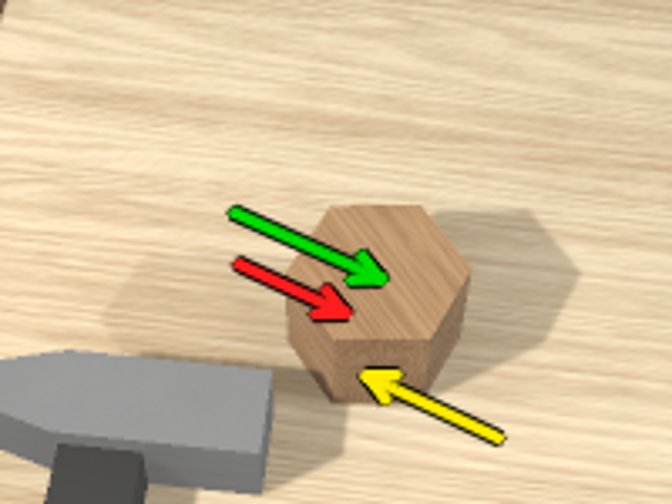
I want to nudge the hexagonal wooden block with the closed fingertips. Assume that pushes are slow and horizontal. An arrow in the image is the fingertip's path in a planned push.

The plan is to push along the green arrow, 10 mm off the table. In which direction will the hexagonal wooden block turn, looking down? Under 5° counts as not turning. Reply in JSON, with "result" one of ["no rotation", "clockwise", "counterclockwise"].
{"result": "clockwise"}
